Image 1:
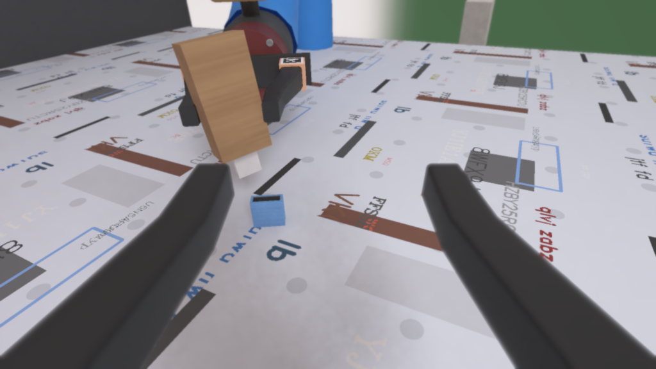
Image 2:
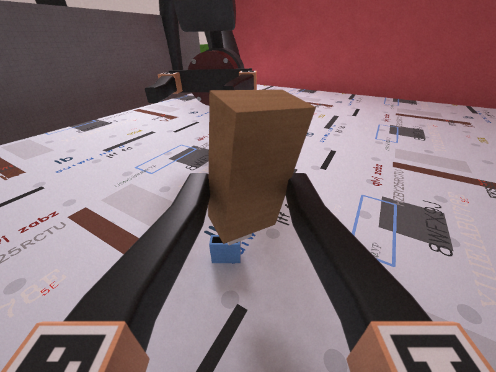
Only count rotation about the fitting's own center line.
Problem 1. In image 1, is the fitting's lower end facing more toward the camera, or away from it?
Away

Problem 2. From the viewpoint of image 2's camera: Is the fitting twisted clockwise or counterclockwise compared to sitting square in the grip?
Counterclockwise

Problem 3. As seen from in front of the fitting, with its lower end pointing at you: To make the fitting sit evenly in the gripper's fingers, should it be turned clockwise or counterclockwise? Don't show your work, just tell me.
Counterclockwise
